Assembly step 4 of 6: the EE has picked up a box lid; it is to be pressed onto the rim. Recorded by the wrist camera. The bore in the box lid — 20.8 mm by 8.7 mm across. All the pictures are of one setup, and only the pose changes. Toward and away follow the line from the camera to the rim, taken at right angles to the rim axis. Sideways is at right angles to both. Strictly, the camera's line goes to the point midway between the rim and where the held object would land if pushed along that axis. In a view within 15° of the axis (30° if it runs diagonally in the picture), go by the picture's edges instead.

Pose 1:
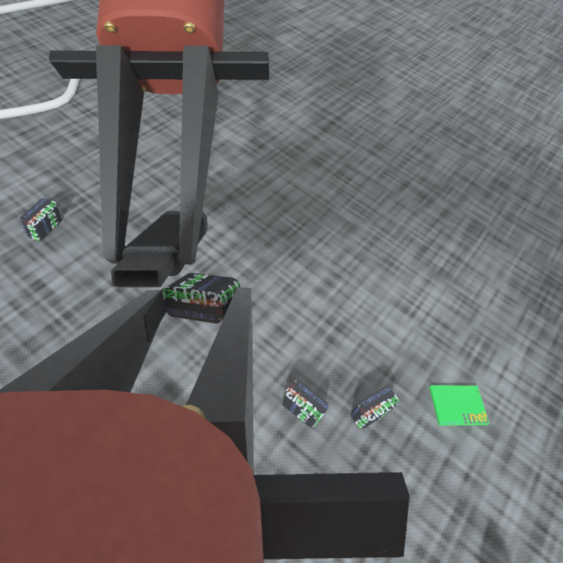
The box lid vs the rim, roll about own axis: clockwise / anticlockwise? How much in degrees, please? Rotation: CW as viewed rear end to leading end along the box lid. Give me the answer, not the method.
2 deg anticlockwise
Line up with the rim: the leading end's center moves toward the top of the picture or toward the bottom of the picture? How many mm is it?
2.7 mm up

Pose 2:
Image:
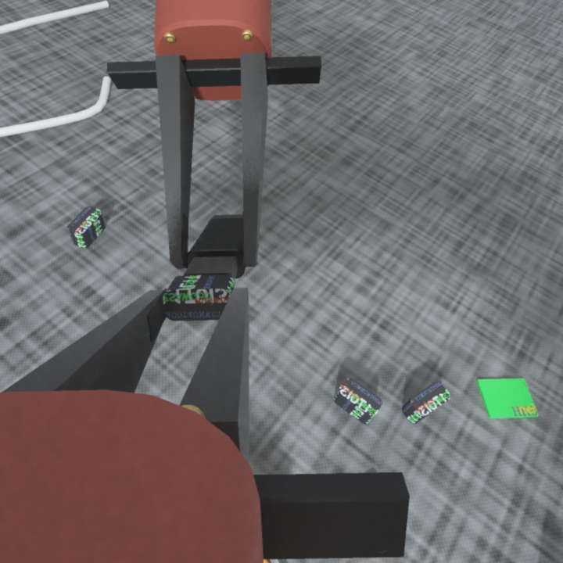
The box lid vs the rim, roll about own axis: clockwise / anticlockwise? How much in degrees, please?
0 deg
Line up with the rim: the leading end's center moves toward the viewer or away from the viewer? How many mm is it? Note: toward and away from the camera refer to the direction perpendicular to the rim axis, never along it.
0.0 mm

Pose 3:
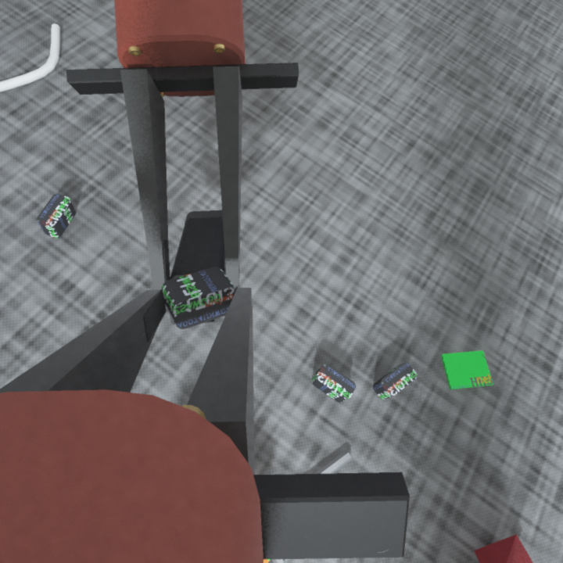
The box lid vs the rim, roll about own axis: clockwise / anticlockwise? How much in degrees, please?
0 deg
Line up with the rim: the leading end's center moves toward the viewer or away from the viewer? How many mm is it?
20.2 mm away

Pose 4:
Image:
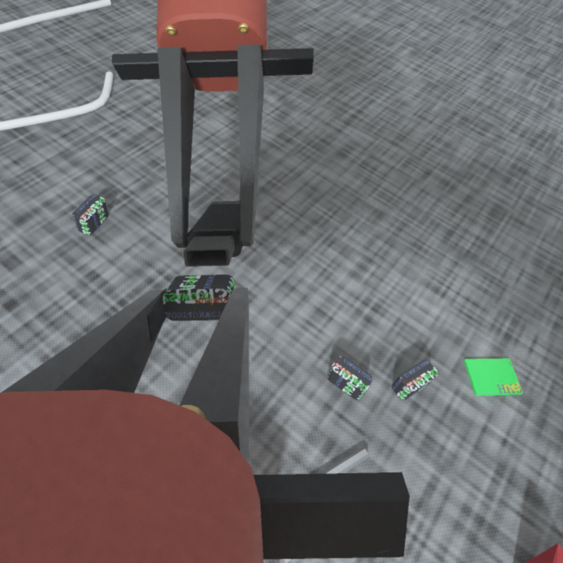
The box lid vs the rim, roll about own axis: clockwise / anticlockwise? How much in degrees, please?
0 deg
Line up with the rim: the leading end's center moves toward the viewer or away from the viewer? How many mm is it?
3.4 mm toward

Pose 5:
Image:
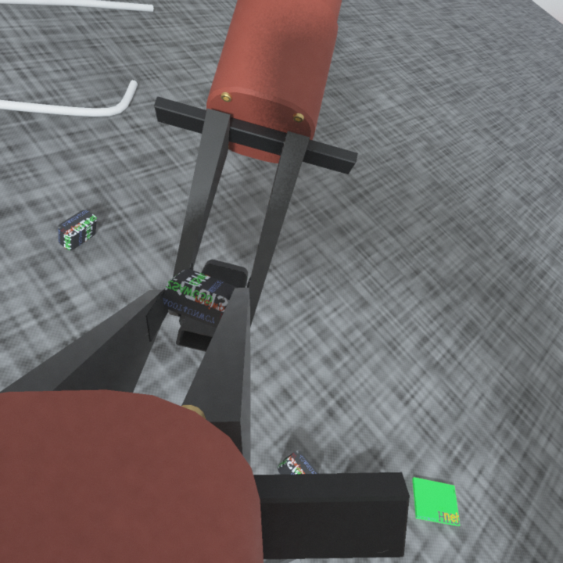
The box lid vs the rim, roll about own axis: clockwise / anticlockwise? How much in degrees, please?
5 deg clockwise
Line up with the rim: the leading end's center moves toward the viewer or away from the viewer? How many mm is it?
22.4 mm away

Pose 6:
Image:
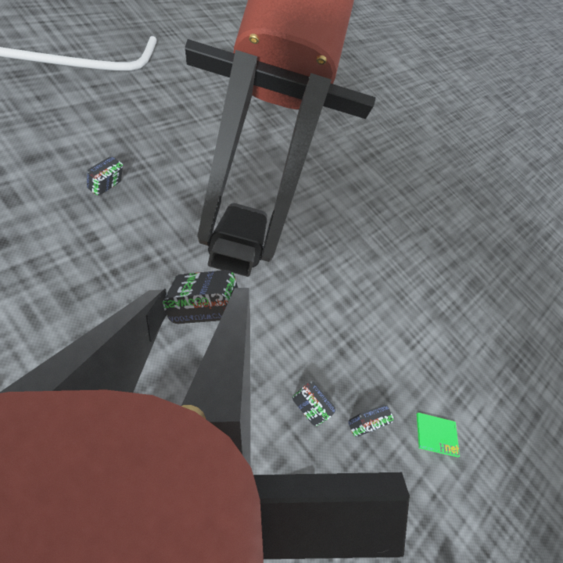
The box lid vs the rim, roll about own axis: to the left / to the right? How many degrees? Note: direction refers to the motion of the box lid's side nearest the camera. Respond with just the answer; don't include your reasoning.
25 deg left

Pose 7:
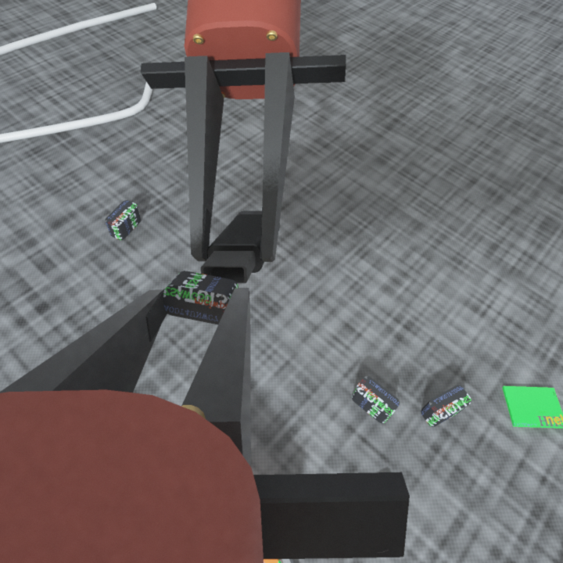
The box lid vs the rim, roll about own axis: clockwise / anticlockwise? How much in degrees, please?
11 deg clockwise
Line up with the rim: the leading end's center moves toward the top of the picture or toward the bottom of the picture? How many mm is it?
0.2 mm up

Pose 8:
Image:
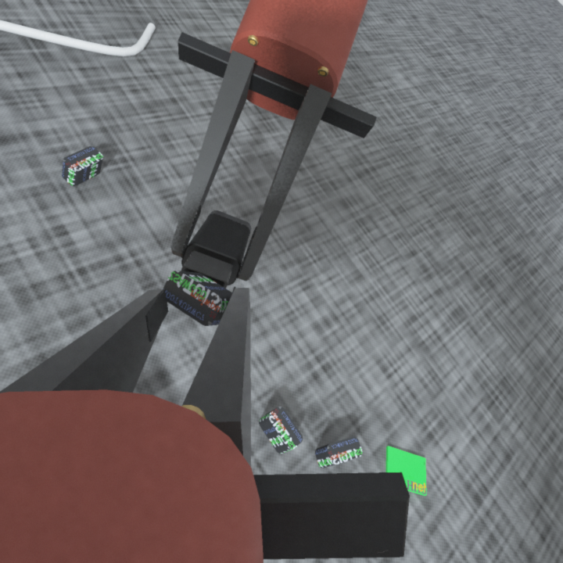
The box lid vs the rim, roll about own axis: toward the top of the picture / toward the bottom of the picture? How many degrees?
2 deg down
